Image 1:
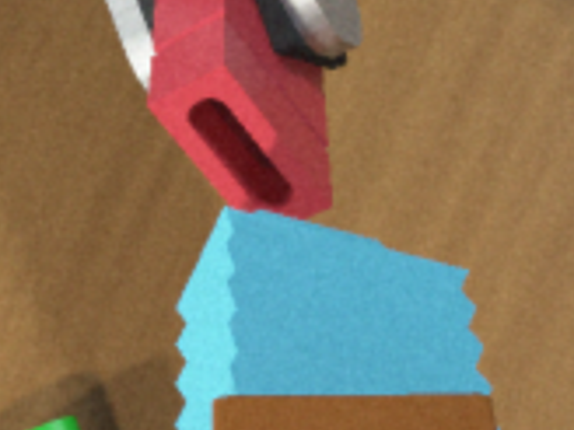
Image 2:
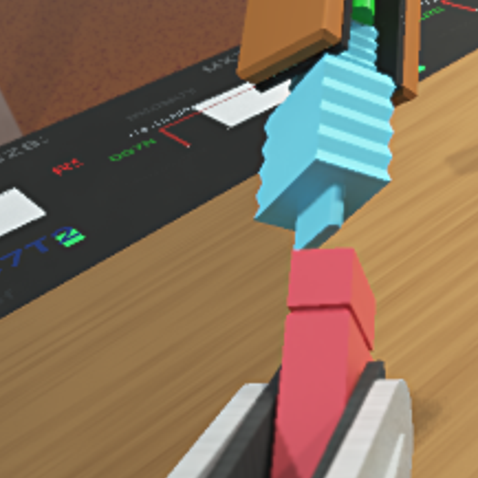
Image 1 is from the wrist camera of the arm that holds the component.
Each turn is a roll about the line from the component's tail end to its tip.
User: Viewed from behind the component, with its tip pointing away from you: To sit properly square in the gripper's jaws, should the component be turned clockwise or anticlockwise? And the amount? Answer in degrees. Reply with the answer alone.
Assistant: anticlockwise, 19°
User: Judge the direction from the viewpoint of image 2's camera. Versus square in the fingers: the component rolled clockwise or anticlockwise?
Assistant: anticlockwise
